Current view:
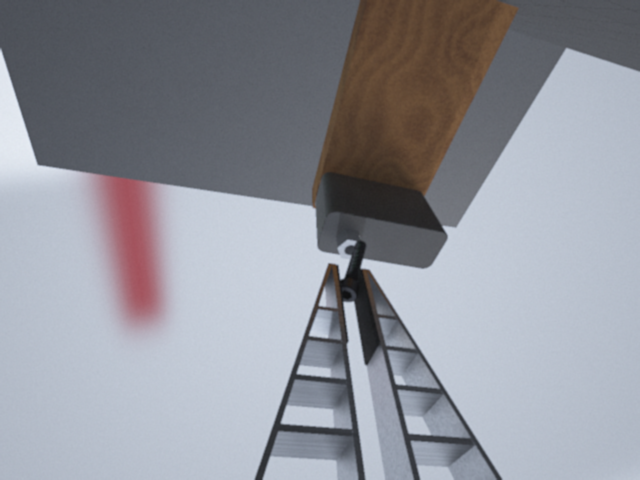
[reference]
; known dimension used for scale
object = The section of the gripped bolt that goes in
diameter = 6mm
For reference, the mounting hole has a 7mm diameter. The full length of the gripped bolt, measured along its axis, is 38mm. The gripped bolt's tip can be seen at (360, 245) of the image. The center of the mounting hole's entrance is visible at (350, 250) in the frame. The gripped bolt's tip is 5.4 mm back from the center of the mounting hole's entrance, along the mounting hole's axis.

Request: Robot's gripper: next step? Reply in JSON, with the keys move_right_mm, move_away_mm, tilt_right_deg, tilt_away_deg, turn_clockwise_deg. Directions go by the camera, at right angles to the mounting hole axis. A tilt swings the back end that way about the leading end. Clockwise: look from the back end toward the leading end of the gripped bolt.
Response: {"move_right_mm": -5.6, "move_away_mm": 6.5, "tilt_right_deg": 16, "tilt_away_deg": 8, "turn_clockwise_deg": 0}
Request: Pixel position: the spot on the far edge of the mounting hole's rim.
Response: (351, 255)
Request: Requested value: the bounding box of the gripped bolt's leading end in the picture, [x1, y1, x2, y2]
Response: [355, 240, 366, 249]
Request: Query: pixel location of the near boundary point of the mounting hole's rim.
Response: (349, 245)
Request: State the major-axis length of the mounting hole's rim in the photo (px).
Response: 13 px
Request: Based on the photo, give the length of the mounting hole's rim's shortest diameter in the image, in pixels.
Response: 10 px
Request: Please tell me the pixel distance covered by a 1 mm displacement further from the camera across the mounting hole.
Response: 1.5
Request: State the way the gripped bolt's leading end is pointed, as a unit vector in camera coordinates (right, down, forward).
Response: [0.27, -0.54, 0.80]
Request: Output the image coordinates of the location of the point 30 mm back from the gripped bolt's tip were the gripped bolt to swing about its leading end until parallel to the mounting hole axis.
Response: (370, 288)
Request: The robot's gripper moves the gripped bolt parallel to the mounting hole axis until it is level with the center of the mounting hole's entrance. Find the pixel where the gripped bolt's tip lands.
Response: (359, 238)
